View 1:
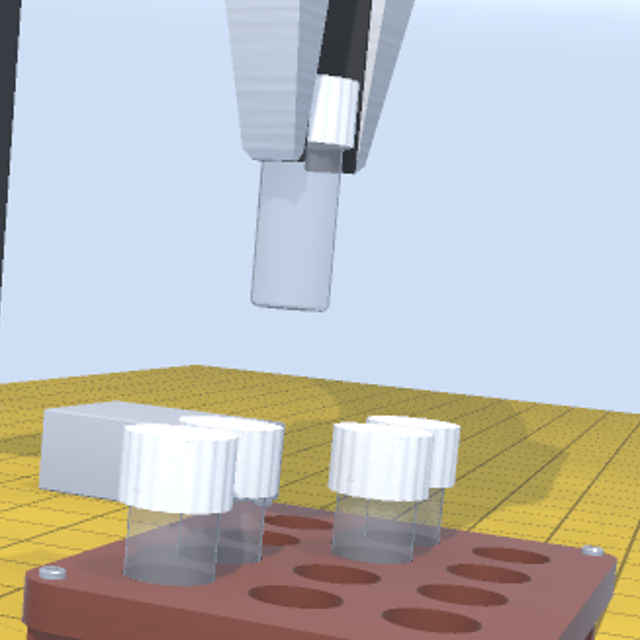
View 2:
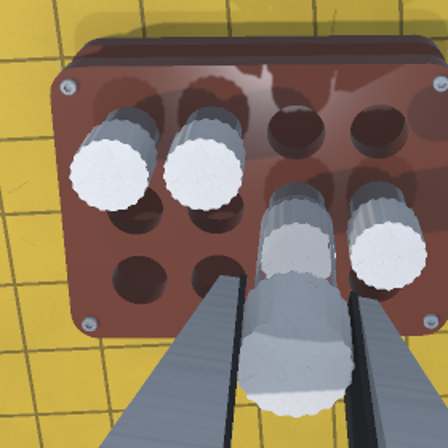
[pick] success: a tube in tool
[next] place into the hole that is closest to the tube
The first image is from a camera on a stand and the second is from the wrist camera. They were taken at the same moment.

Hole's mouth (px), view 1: [261, 537]
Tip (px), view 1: [289, 308]
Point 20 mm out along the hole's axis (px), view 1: [270, 438]
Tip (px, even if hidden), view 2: [296, 225]
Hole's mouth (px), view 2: [296, 132]
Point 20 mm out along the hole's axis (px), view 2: [296, 165]
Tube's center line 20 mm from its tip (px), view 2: [295, 280]
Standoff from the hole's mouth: 45.9 mm
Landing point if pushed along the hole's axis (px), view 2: [295, 137]
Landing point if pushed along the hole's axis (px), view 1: [267, 538]
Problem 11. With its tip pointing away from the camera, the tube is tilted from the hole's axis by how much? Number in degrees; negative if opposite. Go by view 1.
+1
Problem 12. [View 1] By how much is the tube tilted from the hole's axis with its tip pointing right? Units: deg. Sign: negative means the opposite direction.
0
